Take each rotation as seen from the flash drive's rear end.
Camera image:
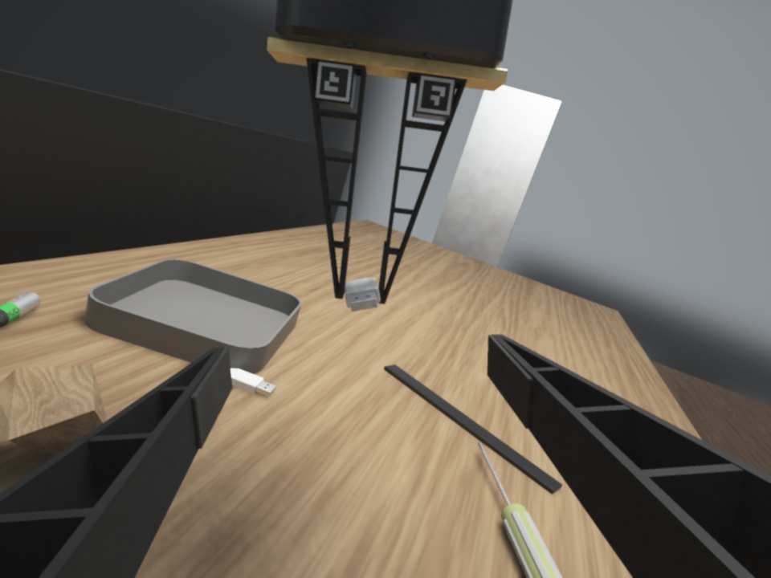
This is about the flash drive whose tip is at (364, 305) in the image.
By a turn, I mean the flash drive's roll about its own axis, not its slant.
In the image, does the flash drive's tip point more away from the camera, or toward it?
Toward
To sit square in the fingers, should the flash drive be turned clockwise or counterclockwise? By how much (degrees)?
Counterclockwise, 16 degrees
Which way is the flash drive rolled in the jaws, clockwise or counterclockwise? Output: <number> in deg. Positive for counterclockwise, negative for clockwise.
-16
